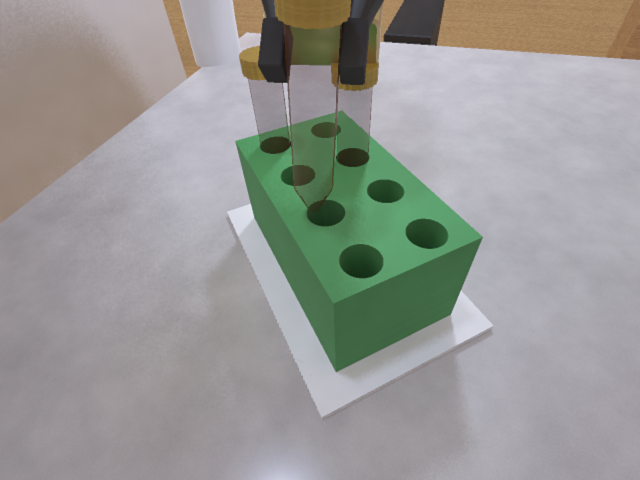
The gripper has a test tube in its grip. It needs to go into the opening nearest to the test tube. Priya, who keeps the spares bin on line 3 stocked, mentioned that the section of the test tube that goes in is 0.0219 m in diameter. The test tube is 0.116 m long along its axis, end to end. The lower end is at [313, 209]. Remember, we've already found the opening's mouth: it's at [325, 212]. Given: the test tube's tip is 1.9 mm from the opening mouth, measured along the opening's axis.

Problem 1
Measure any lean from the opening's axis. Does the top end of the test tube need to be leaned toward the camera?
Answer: No
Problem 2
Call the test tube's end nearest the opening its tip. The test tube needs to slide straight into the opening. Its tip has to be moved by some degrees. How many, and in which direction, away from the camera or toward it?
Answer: 4.7 degrees, toward the camera.
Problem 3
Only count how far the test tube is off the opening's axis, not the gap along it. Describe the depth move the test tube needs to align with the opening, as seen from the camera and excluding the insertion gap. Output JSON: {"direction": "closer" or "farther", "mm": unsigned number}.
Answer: {"direction": "closer", "mm": 1}
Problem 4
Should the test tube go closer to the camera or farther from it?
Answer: Closer
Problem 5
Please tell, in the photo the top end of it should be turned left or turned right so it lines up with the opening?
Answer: left
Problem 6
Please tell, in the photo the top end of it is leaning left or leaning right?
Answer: right
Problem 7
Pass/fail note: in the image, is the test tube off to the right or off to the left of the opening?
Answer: Off to the left
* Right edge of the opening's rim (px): [345, 211]
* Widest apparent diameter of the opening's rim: 39 px
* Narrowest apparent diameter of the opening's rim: 27 px
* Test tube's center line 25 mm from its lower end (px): [313, 177]
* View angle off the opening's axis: 47.1°
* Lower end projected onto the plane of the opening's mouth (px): [313, 211]
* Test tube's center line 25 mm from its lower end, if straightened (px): [310, 175]
